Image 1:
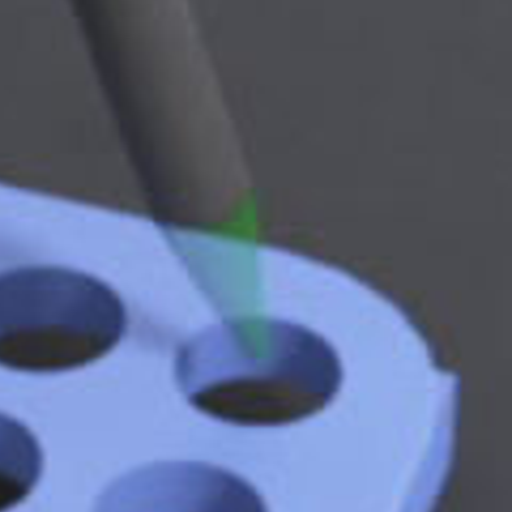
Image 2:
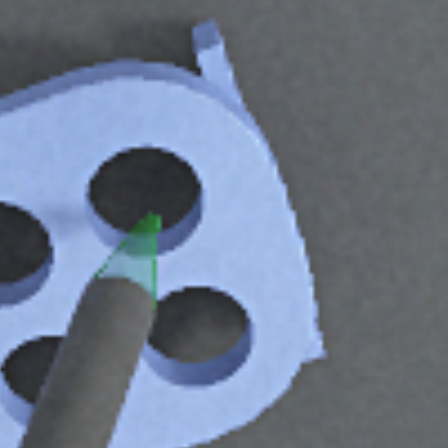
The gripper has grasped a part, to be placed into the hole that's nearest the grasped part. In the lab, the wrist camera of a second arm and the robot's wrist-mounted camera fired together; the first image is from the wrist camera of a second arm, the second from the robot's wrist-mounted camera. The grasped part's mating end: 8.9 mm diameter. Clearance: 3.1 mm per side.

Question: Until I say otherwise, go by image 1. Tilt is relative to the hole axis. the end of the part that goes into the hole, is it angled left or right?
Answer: right
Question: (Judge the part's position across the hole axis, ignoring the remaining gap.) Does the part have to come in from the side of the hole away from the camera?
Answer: No
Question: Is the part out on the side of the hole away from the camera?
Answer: No
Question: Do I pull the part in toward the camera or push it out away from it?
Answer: Push it out away from the camera, 1.3 mm.
